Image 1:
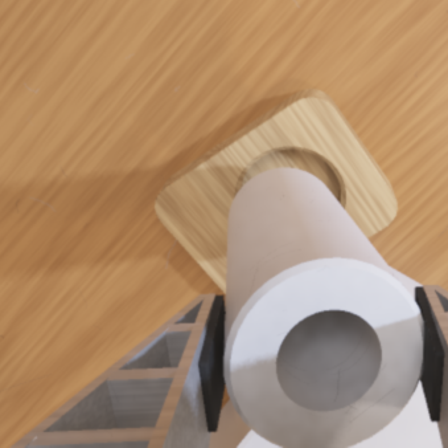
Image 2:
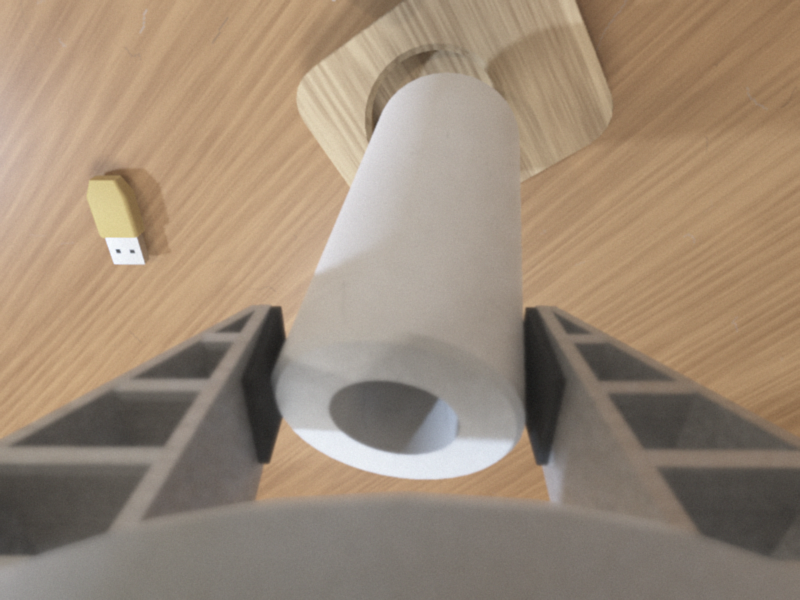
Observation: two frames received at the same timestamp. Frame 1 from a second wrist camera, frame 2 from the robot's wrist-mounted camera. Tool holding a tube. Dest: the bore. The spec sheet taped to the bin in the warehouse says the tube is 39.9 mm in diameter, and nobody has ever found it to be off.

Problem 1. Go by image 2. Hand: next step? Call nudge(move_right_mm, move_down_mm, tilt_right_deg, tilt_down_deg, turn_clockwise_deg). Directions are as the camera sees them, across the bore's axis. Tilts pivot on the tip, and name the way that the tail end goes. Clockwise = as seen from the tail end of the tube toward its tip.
nudge(-1.8, -1.3, 9, -12, 0)
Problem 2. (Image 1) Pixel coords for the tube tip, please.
[283, 221]
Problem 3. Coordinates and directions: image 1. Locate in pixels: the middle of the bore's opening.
[290, 198]
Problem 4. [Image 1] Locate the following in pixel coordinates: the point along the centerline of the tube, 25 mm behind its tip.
[291, 245]
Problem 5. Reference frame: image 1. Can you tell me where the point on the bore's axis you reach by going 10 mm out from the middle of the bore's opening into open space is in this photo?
[289, 210]
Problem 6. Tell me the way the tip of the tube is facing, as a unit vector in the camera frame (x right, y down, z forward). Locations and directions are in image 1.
[-0.17, -0.12, 0.98]
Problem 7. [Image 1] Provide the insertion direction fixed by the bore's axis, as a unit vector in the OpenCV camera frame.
[-0.03, -0.33, 0.94]
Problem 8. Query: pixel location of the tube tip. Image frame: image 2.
[446, 145]
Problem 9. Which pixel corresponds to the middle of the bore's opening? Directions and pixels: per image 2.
[436, 123]
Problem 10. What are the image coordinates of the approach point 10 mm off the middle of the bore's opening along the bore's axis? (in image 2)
[437, 131]
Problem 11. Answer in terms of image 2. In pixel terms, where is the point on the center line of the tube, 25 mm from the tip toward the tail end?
[437, 194]
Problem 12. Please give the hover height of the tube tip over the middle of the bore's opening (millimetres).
20.9
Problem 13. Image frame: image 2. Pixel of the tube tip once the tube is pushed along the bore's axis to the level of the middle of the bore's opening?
[441, 127]
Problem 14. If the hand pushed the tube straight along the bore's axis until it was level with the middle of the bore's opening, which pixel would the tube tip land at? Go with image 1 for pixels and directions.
[286, 195]
